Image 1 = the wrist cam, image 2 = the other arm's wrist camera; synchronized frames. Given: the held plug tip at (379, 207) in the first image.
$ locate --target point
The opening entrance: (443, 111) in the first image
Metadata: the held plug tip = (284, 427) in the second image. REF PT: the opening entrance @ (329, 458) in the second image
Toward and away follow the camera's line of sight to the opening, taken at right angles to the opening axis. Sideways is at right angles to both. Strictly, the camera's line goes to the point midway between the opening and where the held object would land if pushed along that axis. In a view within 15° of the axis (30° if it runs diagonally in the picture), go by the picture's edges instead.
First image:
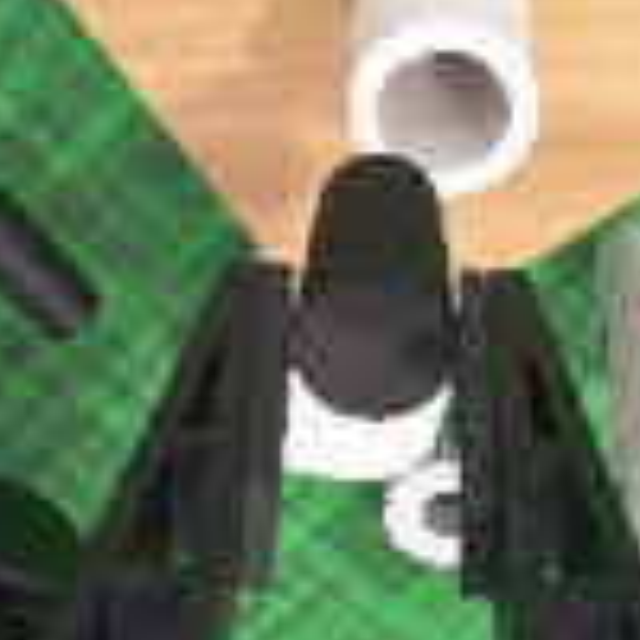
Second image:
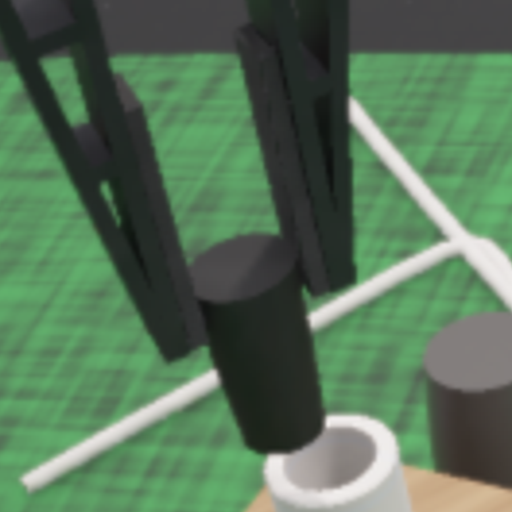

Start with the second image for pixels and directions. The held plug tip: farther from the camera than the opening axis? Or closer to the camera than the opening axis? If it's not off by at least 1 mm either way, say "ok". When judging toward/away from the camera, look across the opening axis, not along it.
closer
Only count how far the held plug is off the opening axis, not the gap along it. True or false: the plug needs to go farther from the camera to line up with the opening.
True
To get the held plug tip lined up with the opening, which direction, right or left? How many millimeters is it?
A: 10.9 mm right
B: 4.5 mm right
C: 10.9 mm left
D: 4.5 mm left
B
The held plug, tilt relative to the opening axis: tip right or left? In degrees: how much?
0°
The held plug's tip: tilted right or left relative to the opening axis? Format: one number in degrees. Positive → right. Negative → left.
0
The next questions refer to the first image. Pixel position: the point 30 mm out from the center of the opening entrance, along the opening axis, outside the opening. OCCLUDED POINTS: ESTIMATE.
(446, 272)
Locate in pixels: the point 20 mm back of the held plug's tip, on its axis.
(375, 322)
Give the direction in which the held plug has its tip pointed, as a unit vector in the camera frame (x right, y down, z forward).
[0.01, -0.32, 0.95]
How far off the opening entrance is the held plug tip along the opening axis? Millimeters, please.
11.2 mm
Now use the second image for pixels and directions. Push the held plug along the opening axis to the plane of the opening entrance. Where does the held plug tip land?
(303, 493)
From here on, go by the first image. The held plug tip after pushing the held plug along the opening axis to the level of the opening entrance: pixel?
(381, 151)
